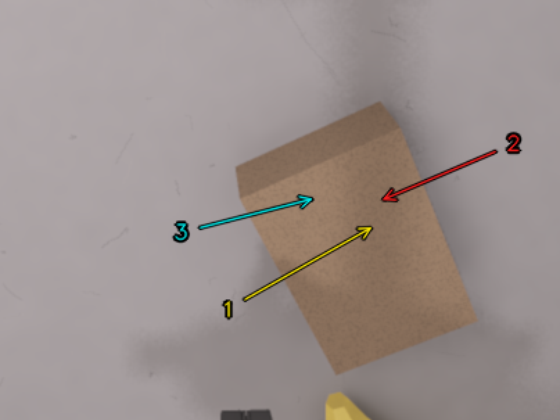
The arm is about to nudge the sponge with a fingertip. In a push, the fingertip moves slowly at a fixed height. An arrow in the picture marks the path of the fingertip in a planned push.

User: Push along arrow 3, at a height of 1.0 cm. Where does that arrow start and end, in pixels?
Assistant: From (200, 227) to (311, 199)

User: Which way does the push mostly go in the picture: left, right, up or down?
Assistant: right

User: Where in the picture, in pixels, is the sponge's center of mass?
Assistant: (357, 244)

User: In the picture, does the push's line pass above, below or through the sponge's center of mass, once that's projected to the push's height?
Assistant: Above it

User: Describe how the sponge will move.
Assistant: It slides, and turns clockwise by about 25° (seen from above).
